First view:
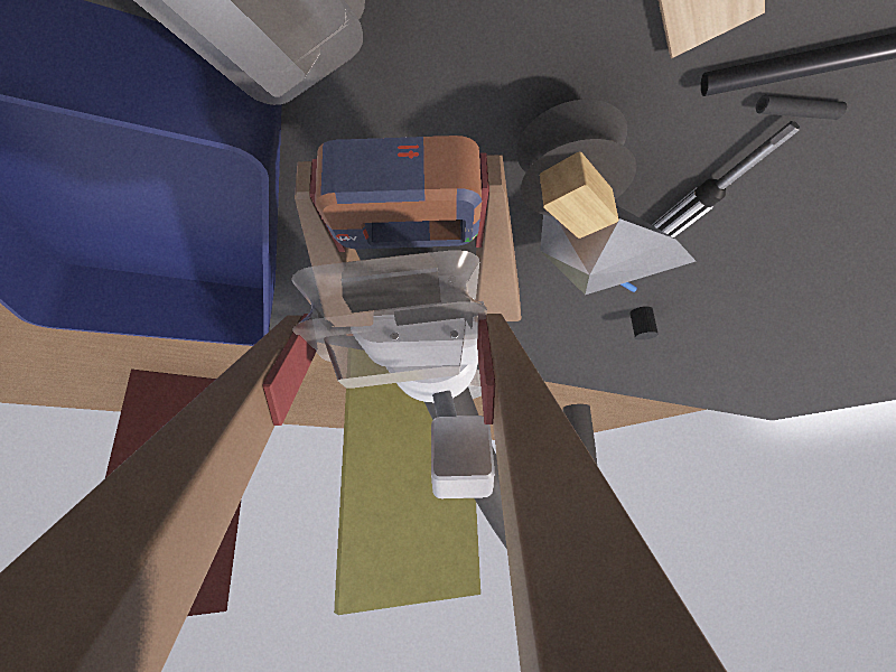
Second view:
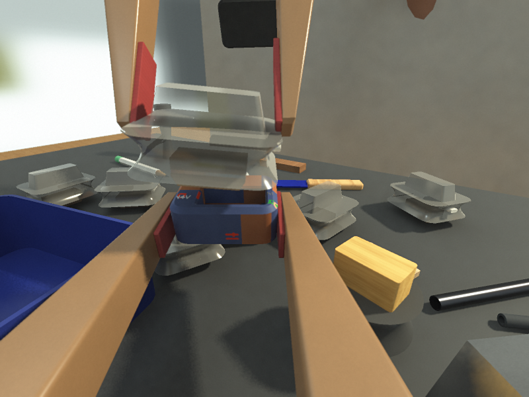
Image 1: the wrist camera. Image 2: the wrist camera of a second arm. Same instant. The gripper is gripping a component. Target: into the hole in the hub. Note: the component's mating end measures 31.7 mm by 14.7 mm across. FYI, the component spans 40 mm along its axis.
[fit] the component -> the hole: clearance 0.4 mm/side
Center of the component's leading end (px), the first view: (390,265)
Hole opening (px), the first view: (415,233)
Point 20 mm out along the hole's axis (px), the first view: (415,288)
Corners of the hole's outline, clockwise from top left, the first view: (363,224), (462,221), (462,242), (371,245)
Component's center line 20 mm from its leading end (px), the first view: (395,319)
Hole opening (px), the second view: (232,194)
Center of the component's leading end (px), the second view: (211,182)
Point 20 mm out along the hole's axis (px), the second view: (230,157)
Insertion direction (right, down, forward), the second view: [0.00, 0.85, 0.53]
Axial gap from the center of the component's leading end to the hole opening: 9.5 mm
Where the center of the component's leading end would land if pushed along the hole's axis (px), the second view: (213,199)
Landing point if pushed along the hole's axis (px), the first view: (390,240)

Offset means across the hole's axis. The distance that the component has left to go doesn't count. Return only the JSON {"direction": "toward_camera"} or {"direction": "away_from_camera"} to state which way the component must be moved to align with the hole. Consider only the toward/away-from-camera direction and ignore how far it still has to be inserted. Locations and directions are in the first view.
{"direction": "toward_camera"}

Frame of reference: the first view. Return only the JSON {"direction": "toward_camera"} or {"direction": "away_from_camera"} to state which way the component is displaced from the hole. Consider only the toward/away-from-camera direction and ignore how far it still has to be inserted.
{"direction": "away_from_camera"}

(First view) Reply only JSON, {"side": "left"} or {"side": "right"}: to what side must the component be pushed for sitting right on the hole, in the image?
{"side": "right"}

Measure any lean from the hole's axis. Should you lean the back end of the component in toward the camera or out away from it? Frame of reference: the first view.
away

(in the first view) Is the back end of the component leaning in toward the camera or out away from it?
toward

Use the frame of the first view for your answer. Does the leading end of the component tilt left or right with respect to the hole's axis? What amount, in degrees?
5° left

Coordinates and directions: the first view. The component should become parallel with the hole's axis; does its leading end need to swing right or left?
Right

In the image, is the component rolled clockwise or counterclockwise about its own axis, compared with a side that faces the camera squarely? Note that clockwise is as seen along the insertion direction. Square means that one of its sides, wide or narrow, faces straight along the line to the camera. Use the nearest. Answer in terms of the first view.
Counterclockwise
